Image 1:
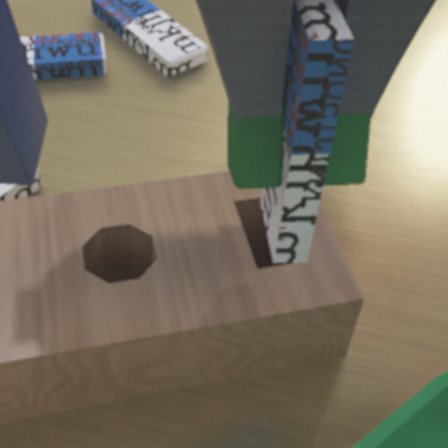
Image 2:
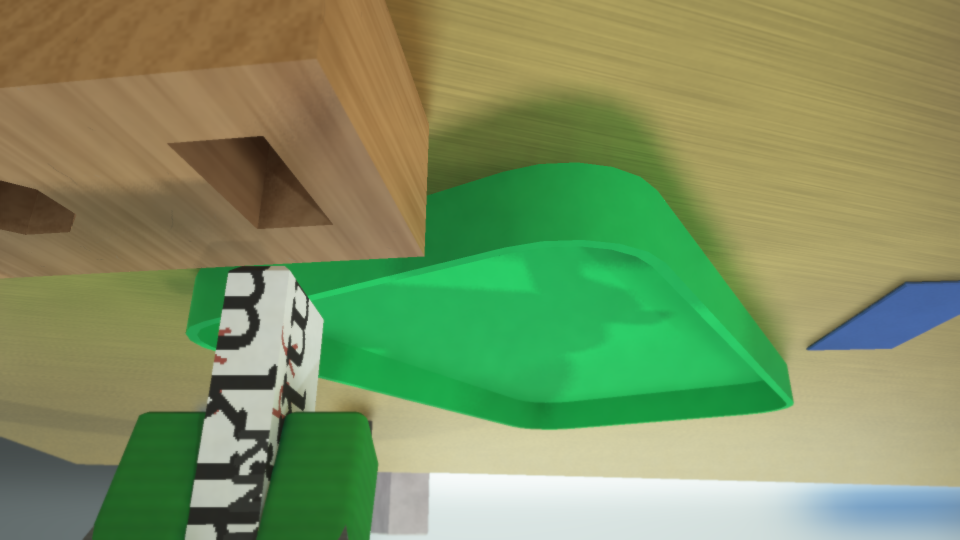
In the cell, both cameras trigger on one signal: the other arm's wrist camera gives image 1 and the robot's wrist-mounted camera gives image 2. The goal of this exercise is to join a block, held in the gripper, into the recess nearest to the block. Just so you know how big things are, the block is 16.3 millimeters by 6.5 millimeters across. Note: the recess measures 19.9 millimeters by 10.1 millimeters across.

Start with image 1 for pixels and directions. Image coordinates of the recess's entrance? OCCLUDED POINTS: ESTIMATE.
[266, 230]
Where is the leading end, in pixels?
[282, 234]
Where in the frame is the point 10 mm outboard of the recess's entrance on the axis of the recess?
[271, 198]
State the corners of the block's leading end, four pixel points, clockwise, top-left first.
[265, 209], [287, 208], [300, 262], [277, 263]
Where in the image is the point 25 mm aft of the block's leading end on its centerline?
[298, 139]
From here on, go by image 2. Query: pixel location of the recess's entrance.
[259, 188]
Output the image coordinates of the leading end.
[281, 290]
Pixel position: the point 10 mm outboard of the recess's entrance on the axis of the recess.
[247, 271]
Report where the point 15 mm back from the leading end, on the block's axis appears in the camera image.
[265, 416]
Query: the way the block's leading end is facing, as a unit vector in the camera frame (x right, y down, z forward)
[-0.01, -0.92, 0.40]
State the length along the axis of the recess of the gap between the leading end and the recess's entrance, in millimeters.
8.8
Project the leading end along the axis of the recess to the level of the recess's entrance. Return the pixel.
[289, 224]
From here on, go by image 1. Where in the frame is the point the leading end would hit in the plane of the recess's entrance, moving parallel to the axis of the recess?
[277, 262]
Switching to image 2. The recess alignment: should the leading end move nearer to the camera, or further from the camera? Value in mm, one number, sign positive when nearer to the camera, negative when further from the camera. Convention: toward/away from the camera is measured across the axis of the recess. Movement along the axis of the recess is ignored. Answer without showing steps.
8.2
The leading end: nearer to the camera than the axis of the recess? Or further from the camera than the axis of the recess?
further
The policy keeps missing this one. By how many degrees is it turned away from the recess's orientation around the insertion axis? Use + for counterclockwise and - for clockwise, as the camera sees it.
-8°
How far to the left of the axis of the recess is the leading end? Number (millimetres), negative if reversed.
-3.9
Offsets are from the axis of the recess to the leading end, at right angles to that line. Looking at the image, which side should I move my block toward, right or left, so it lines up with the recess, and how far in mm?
Left, 3.9 mm
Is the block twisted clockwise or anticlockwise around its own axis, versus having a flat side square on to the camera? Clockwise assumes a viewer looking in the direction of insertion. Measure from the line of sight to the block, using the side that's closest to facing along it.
anticlockwise
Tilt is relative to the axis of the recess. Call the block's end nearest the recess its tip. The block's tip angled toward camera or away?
away
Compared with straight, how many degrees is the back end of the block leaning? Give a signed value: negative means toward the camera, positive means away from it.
-2°
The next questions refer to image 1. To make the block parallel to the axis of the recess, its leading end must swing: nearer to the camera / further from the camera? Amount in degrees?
2° further
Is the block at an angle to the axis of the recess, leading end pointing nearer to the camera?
yes
